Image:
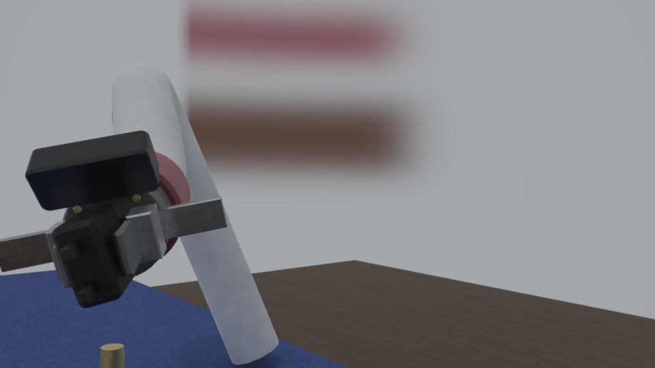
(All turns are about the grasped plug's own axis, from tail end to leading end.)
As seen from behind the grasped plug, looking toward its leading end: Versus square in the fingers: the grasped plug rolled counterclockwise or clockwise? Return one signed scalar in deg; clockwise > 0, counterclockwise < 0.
6
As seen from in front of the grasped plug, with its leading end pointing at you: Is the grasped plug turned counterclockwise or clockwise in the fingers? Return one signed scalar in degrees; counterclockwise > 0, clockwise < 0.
6
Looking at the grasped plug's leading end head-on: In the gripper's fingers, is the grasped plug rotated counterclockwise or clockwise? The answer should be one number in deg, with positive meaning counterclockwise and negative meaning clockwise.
6
